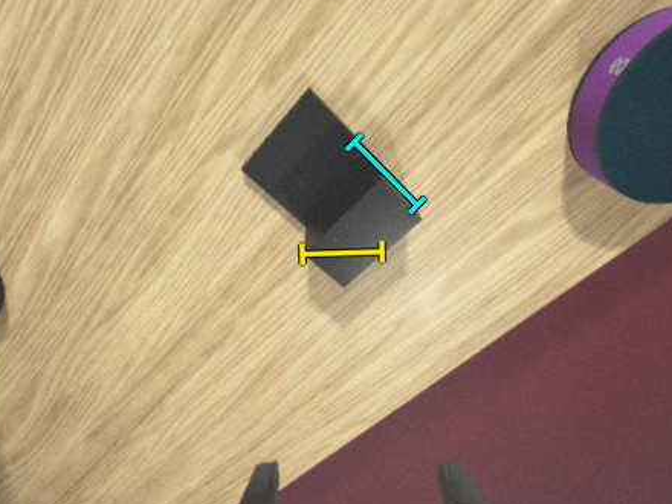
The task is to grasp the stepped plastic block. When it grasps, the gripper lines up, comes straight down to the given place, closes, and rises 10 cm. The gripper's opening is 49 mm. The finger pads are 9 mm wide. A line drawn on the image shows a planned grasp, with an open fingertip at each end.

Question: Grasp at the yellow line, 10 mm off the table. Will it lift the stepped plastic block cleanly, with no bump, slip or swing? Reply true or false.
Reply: false
